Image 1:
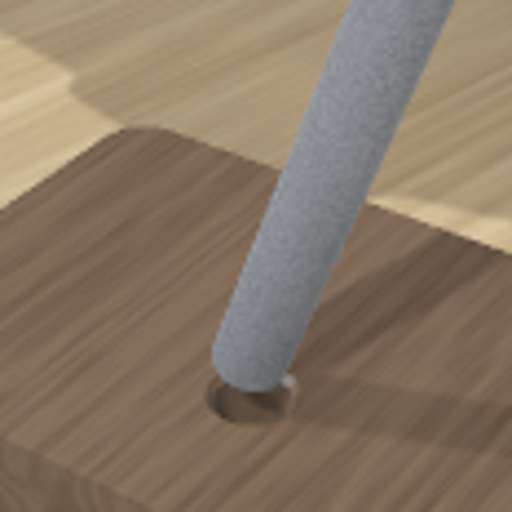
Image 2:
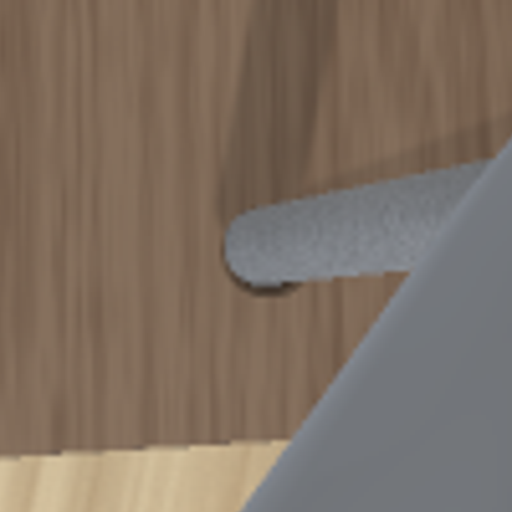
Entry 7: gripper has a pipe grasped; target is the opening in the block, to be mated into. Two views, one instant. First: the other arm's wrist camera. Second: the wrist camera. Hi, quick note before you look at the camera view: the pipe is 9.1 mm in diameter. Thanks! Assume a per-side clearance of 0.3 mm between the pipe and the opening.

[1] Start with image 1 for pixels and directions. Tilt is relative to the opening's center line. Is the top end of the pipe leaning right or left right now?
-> Right

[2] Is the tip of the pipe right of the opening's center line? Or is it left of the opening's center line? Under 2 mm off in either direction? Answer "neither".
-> neither

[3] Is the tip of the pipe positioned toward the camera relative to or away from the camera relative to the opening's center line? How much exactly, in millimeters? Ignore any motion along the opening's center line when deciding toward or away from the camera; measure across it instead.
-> 0 mm

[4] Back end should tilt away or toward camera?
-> away
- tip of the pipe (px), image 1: x=249, y=360
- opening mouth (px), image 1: x=253, y=395
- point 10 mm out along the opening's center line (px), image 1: x=254, y=326
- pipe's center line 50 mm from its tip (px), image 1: x=380, y=51
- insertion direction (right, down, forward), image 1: [0.01, 0.78, 0.62]
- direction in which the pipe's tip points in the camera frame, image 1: [-0.23, 0.57, 0.79]
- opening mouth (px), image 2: x=270, y=250
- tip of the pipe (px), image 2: x=262, y=246
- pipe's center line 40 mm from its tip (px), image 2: x=394, y=225
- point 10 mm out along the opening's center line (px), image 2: x=266, y=241
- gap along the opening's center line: 5 mm
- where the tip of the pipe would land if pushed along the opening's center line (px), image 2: x=264, y=250
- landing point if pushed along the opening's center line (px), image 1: x=249, y=392
